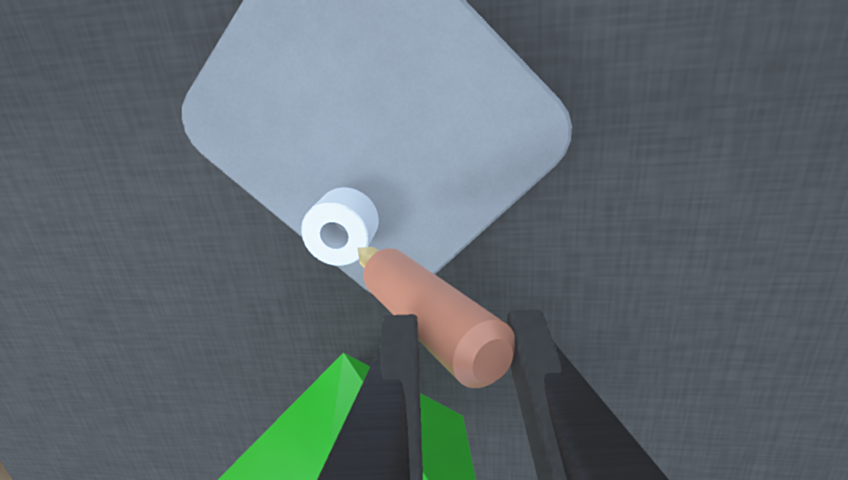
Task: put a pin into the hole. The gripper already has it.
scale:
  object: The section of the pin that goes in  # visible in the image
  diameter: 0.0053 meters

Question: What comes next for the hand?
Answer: Swing the pin's back end 34° to the left and 7° toward the bottom of the picture, pivoting on its tip. Move the pin 8.7 mm to the left. Then push it straight in.
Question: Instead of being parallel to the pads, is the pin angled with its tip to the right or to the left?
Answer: left
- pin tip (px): (358, 248)
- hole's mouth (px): (334, 235)
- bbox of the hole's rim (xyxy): [319, 221, 348, 249]
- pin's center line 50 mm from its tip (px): (459, 333)
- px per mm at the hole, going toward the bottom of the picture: 3.4
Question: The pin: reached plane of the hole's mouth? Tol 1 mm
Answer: no
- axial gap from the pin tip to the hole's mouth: 7.2 mm
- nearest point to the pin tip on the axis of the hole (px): (325, 247)
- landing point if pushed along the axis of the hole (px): (365, 236)
